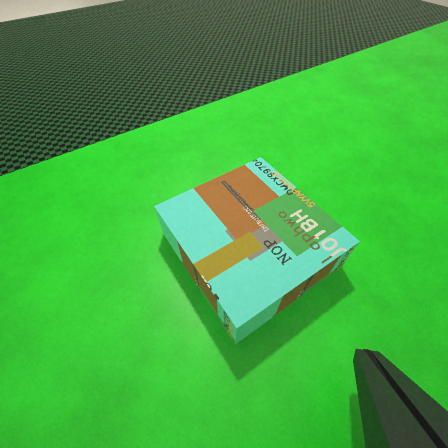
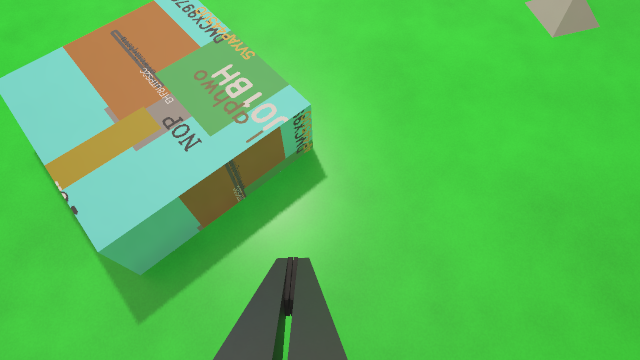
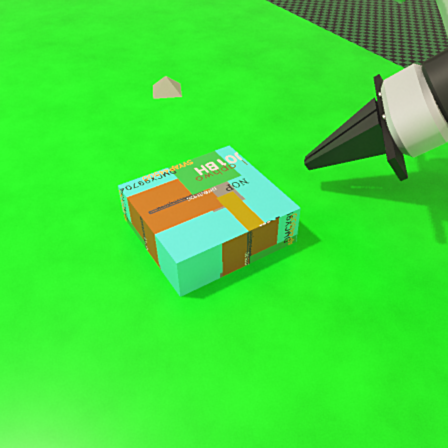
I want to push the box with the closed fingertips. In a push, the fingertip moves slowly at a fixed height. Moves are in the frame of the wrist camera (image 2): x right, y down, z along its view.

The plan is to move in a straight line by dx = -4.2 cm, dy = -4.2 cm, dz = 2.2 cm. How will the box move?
It slides along with almost no turn.
